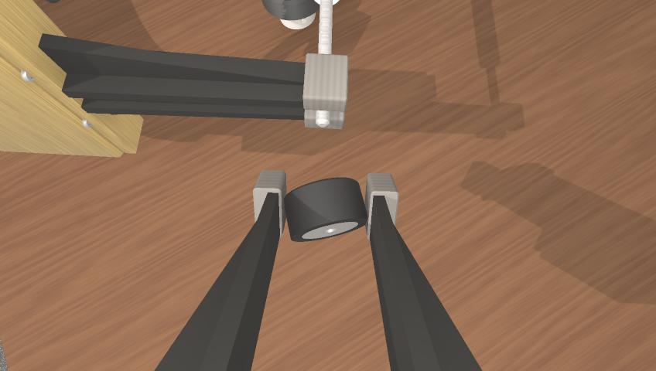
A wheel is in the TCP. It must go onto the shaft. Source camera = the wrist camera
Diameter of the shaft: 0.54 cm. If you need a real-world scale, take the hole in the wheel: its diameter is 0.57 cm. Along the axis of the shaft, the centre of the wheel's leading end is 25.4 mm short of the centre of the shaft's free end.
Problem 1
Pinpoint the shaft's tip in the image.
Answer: [322, 125]

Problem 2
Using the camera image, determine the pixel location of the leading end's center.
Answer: [320, 191]

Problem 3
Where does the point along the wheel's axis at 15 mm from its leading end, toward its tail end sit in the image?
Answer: [330, 230]

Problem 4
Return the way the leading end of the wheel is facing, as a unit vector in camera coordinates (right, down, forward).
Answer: [-0.23, -0.93, 0.30]

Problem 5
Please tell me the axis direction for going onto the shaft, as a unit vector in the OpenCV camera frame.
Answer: [0.02, -0.95, 0.31]

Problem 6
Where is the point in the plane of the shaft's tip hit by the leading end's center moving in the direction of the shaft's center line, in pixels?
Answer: [322, 129]

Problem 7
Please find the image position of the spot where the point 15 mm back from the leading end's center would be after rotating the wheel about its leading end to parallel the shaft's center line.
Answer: [319, 231]

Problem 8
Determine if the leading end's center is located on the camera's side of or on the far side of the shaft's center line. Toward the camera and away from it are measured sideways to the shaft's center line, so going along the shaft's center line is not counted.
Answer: Far side

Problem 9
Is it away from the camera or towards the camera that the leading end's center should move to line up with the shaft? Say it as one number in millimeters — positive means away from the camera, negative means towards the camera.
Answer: -3.7

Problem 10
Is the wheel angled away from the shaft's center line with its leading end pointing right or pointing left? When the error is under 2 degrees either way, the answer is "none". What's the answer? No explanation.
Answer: Left

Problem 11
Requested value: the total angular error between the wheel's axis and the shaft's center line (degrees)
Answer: 15 degrees
